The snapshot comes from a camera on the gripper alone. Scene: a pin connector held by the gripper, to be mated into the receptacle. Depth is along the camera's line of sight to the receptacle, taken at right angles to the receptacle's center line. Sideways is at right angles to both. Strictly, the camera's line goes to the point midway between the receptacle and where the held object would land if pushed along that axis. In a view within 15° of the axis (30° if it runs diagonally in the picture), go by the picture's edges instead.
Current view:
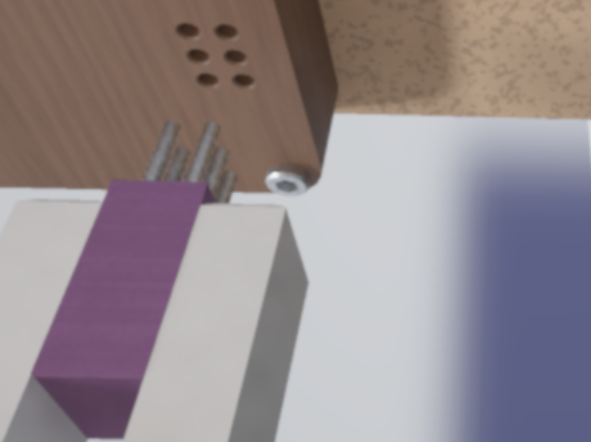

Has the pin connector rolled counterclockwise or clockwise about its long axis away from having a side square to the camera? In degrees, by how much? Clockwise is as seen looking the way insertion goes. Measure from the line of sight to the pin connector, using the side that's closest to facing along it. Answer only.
25 deg counterclockwise

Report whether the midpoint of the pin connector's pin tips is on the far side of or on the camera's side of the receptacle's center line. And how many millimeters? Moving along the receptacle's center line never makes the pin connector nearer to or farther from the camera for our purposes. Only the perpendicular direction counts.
3.8 mm to the far side

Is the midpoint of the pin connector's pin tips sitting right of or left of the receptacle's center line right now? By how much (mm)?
1.8 mm right

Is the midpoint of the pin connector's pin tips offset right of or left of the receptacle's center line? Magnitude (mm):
1.8 mm right

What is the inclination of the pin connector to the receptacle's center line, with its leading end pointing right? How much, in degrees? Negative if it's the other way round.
+1

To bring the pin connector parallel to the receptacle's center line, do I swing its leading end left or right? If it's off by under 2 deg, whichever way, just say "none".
none

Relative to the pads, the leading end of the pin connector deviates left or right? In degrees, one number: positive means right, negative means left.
0

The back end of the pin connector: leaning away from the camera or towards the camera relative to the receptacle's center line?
towards

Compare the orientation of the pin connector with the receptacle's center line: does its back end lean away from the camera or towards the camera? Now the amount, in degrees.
3 deg towards
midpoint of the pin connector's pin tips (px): [202, 151]
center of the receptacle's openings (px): [217, 57]
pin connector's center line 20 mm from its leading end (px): [156, 284]
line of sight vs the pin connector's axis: 54 deg
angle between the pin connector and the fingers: 0 deg
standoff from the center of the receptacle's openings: 12.8 mm
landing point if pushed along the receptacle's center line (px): [225, 77]
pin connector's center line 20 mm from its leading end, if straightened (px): [159, 289]
